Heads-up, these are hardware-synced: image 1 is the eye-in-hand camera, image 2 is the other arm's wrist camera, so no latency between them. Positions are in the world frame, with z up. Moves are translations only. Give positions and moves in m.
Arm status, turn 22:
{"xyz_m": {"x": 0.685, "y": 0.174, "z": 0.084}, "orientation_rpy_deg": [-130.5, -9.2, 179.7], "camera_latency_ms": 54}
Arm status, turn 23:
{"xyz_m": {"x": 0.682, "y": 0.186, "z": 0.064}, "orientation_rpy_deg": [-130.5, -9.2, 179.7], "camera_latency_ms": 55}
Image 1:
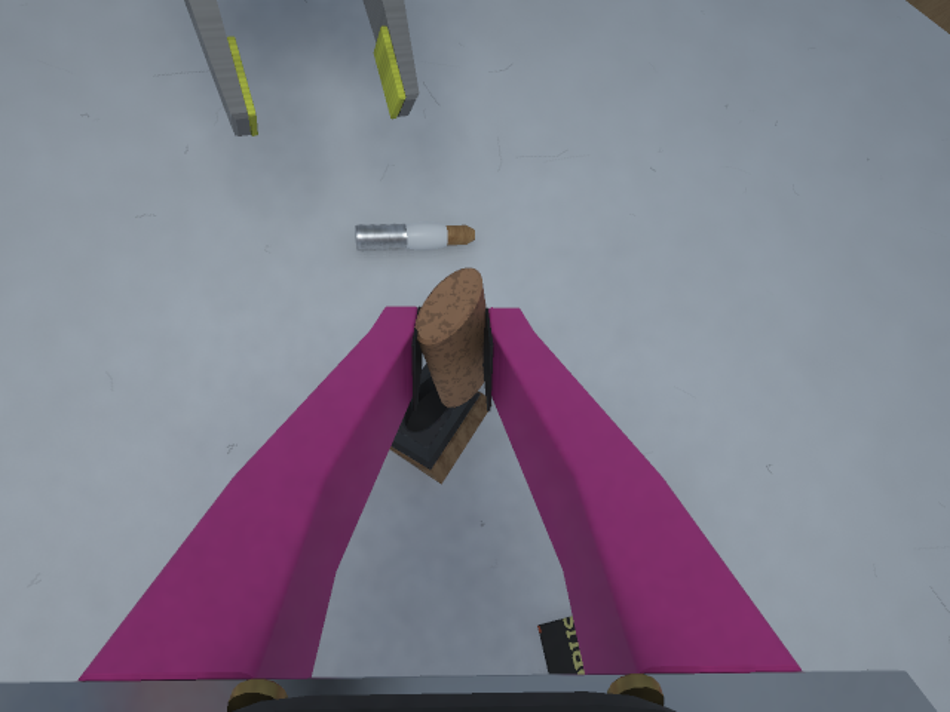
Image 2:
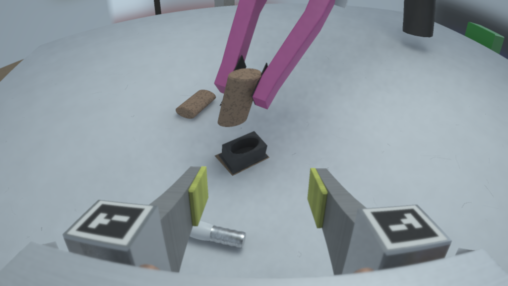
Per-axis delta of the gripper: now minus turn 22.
{"x": -0.003, "y": 0.012, "z": -0.020}

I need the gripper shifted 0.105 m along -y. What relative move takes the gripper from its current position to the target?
{"x": 0.000, "y": -0.105, "z": 0.000}
